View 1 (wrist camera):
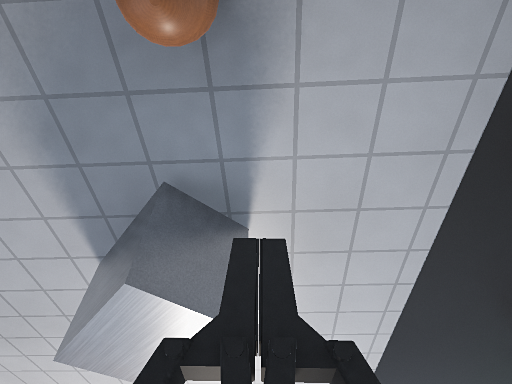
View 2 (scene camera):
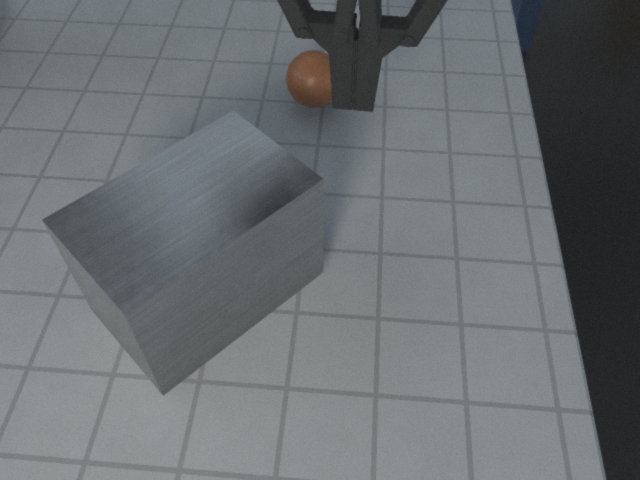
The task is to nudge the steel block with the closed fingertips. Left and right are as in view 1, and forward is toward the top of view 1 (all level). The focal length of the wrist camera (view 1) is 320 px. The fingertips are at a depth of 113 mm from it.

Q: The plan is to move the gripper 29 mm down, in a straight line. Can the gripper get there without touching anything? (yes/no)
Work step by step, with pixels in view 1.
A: Path of the gripper's tip: (259, 247) to (259, 194)
Height above the table: 59 mm to 30 mm
Nothing is in the way.
Answer: yes

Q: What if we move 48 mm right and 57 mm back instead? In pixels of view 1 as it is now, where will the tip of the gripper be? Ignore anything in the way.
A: (360, 327)

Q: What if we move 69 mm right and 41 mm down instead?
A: (413, 178)

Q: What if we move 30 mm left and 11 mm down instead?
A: (179, 224)

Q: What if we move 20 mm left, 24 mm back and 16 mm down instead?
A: (213, 252)

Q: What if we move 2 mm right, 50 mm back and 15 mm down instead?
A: (263, 290)

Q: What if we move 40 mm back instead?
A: (258, 307)

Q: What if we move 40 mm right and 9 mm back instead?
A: (368, 264)

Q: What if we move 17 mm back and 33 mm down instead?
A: (259, 216)
